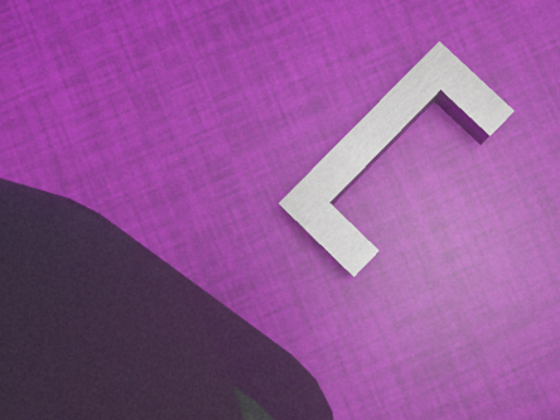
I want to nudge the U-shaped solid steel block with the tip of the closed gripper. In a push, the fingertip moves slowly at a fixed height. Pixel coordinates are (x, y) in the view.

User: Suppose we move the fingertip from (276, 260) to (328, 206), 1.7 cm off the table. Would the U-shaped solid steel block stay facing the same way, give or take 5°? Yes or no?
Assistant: Yes
